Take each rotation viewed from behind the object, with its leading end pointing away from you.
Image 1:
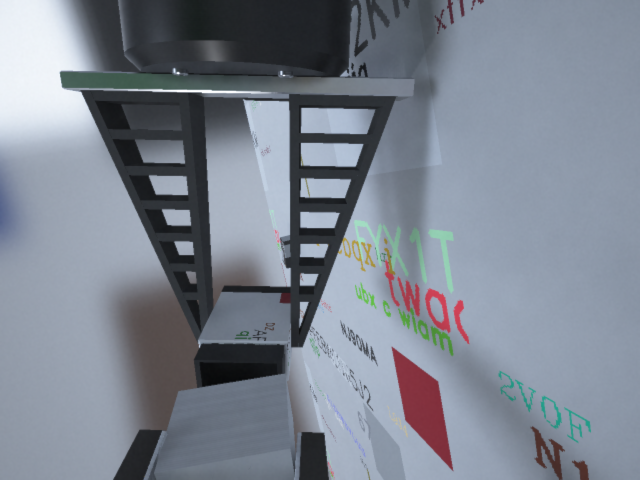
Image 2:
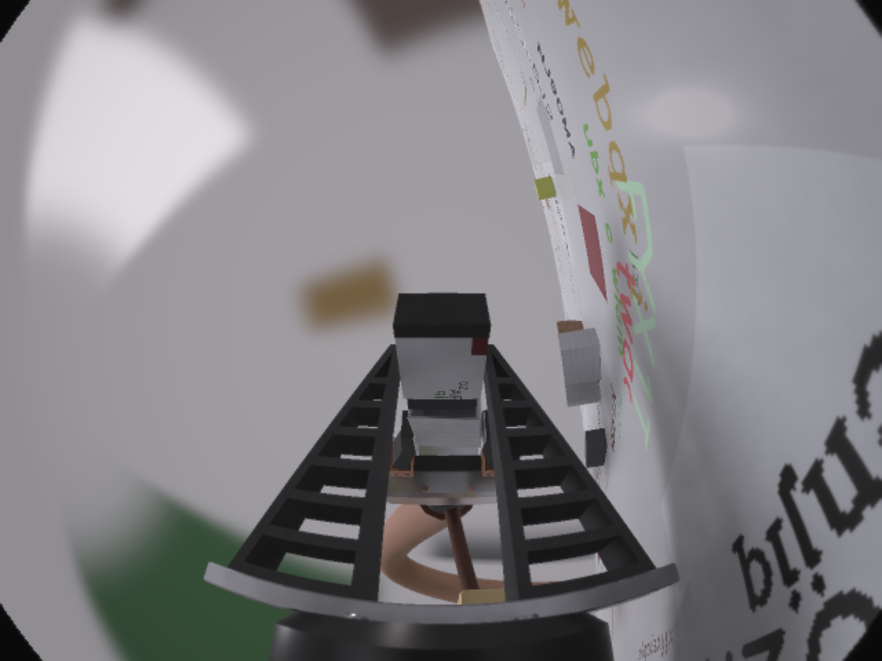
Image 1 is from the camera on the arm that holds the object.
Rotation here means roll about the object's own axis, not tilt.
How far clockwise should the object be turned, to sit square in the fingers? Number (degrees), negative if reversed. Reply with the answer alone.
7
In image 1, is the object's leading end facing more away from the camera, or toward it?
away
